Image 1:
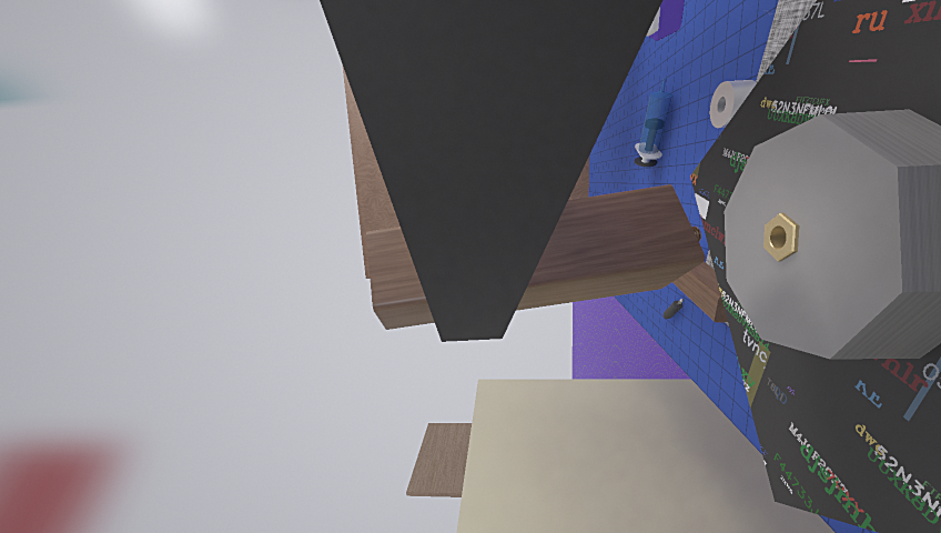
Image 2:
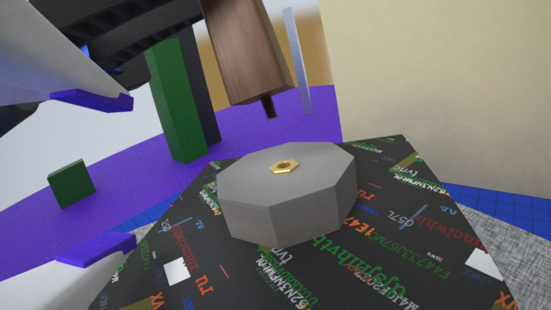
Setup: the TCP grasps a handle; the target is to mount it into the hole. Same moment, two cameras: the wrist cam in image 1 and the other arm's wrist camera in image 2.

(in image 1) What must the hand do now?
Swing the handle's tail end 6° up in the image and 13° farther from the camera, pivoting on its tip. Move the handle 1.7 mm down in the image and 1.0 mm closer to the camera. Then guide it straight in.

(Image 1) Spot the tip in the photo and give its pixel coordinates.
(695, 234)

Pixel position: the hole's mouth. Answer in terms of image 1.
(777, 237)

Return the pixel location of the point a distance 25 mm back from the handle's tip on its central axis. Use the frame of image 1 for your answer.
(625, 245)

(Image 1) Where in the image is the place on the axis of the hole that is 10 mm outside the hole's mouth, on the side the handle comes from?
(744, 238)

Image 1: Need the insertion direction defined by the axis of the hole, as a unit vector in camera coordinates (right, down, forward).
[1.00, -0.03, -0.09]

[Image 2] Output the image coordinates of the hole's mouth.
(283, 165)

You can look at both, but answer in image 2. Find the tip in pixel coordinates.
(272, 118)

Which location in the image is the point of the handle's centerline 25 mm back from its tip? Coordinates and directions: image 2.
(255, 68)

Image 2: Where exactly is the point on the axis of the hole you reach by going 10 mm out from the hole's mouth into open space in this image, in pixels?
(279, 146)

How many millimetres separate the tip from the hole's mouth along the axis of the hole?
24.9 mm

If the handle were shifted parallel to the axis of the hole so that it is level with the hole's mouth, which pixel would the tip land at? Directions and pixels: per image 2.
(283, 166)

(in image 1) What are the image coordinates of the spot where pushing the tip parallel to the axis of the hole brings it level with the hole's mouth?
(775, 232)

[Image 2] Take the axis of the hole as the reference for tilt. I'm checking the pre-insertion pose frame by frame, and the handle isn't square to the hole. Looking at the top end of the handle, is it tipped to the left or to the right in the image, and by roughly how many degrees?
To the left, about 6°

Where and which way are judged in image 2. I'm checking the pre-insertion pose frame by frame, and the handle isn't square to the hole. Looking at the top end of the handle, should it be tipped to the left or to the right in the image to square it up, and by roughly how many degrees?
To the right, about 6°

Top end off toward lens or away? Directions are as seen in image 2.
away

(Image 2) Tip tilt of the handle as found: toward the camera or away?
As found, the tip is tilted 13° toward the camera.
